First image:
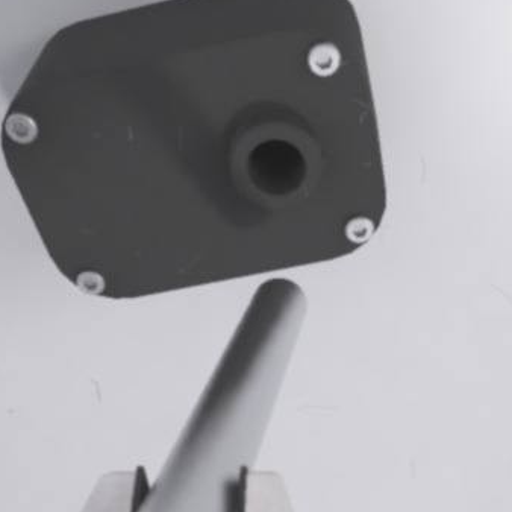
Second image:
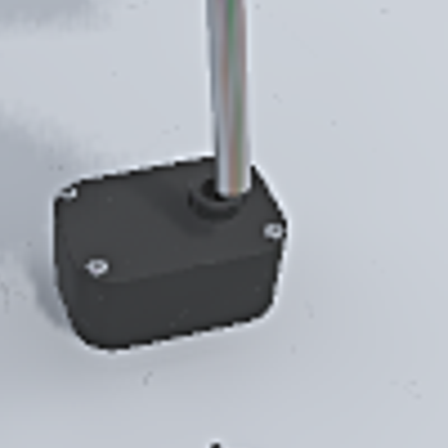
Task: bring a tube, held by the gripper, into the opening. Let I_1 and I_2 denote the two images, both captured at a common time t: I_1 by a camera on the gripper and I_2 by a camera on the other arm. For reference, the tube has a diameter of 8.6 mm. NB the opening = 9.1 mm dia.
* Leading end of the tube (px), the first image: (279, 304)
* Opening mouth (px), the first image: (275, 168)
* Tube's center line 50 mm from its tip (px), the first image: (216, 451)
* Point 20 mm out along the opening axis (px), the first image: (272, 235)
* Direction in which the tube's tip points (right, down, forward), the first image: [0.11, -0.43, 0.90]
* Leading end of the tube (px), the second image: (233, 186)
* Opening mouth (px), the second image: (217, 188)
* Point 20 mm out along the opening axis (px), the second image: (225, 126)
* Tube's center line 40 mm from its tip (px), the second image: (226, 21)
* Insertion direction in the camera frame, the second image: [0.00, 0.60, 0.80]
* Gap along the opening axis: 0.0142 m
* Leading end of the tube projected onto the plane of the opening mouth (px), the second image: (227, 229)
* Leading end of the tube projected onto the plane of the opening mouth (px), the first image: (281, 256)
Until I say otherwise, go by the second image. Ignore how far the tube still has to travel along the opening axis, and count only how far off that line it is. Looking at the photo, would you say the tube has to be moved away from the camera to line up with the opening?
Yes
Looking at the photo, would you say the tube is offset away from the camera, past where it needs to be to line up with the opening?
No
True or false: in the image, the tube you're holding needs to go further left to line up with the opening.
True
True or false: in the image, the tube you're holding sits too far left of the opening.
False
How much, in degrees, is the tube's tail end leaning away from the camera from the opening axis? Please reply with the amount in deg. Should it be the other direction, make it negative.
+14.7
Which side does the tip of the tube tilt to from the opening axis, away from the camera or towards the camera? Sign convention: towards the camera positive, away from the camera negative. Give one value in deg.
+14.7
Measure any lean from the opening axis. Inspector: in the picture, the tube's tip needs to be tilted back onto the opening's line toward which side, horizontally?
Left
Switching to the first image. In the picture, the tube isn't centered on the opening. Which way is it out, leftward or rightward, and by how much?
Rightward, 1.6 mm
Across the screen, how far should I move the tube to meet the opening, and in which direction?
1.6 mm to the left
